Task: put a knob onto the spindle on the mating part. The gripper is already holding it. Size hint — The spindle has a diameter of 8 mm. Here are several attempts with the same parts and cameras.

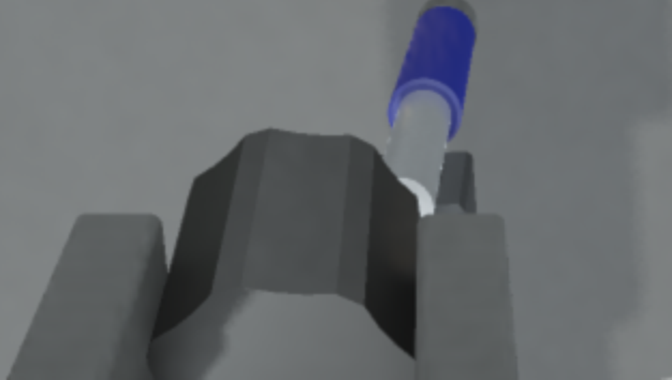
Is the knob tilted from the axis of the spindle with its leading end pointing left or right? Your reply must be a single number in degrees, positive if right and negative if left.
-10
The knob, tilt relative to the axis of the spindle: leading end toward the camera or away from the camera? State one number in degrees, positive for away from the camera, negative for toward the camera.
-16
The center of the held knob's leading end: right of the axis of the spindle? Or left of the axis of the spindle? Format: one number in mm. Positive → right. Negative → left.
-10.5
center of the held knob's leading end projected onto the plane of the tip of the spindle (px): (324, 166)

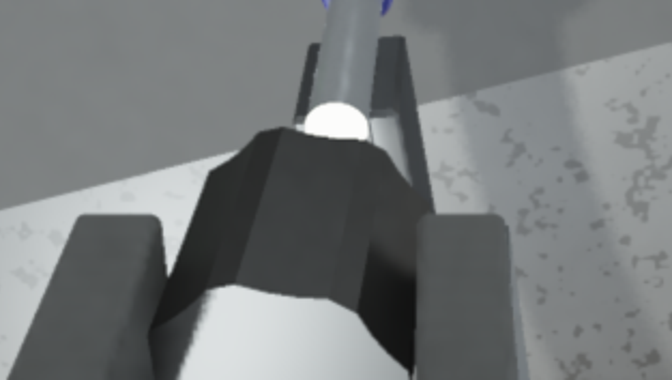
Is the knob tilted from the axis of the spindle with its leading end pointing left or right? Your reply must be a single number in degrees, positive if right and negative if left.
4
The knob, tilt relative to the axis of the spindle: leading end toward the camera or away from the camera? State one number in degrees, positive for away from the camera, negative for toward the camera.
-1
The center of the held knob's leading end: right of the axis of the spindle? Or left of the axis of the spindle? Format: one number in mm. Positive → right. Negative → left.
-0.7
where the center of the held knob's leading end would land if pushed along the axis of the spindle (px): (335, 99)

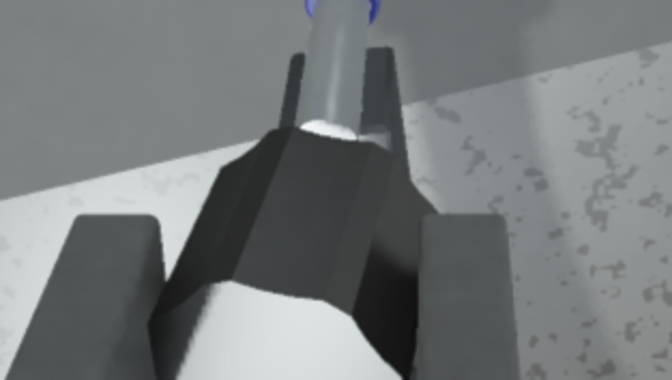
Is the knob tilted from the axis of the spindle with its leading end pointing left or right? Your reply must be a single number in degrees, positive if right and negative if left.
9
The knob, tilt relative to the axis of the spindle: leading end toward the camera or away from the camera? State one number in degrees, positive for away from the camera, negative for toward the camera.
-1
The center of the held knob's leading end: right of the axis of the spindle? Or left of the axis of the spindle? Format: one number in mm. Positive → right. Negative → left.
1.1
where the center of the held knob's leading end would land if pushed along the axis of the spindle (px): (335, 141)

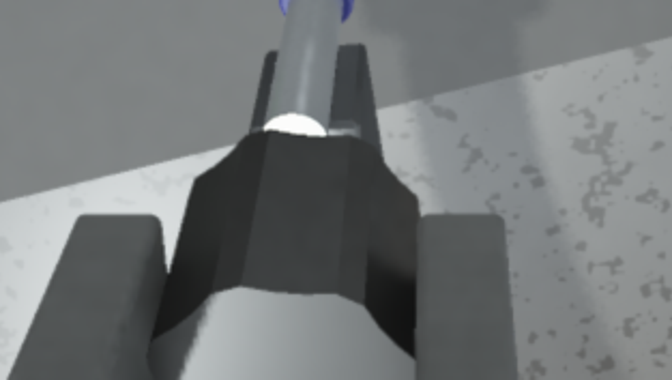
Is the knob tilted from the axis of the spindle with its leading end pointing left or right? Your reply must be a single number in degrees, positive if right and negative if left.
0
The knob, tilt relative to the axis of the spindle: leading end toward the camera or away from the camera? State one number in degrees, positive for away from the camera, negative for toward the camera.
0
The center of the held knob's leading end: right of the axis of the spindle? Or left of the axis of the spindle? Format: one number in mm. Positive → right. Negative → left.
2.4
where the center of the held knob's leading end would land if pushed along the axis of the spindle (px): (316, 125)

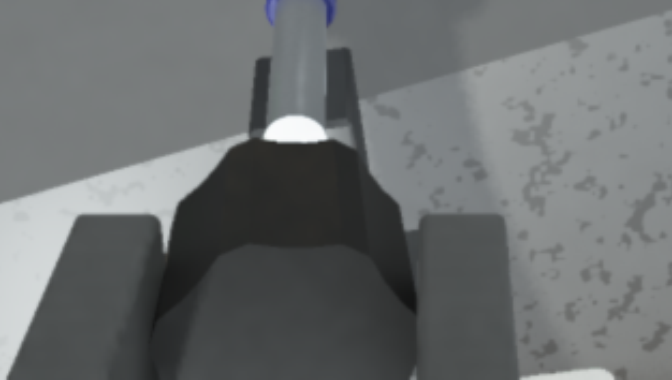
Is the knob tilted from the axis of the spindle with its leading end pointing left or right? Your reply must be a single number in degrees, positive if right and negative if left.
-2
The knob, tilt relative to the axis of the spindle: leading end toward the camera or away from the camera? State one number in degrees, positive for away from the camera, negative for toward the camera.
15
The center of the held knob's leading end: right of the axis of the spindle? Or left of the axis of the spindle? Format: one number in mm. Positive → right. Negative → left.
-0.3
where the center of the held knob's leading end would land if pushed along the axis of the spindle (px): (294, 101)
